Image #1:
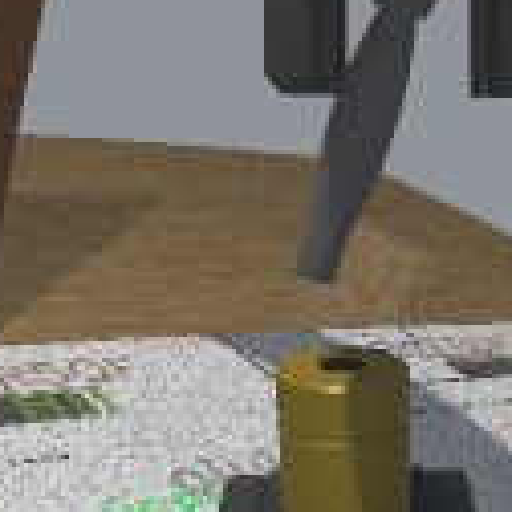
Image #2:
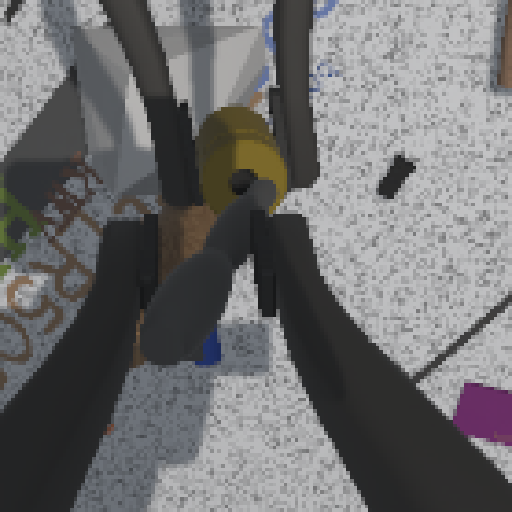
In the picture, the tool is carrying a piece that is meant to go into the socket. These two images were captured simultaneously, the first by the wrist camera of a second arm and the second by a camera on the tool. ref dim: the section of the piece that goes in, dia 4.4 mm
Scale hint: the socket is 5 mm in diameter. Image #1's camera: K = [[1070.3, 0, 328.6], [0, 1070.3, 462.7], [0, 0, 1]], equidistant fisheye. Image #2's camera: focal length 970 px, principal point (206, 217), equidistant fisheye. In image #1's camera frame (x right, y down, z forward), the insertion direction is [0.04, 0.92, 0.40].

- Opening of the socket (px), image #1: (342, 365)
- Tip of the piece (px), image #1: (314, 276)
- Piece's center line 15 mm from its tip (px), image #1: (357, 140)
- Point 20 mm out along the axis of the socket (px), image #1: (336, 182)
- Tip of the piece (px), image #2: (264, 191)
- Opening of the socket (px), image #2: (244, 182)
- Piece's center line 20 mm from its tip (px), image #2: (230, 241)
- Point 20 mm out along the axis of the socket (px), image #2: (255, 227)
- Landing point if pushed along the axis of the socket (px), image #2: (258, 169)
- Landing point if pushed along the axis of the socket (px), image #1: (318, 371)

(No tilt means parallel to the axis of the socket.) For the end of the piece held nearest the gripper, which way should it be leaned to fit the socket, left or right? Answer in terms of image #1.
left

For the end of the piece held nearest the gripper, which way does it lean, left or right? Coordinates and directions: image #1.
right

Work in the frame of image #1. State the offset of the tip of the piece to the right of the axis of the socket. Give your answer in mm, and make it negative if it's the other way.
-3

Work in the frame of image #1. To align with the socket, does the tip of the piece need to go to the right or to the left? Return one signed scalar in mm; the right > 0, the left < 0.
3

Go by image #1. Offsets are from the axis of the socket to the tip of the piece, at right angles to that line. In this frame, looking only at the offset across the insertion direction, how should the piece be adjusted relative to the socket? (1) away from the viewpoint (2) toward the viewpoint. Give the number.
1

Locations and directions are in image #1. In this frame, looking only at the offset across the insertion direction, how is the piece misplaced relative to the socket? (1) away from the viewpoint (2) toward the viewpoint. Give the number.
2
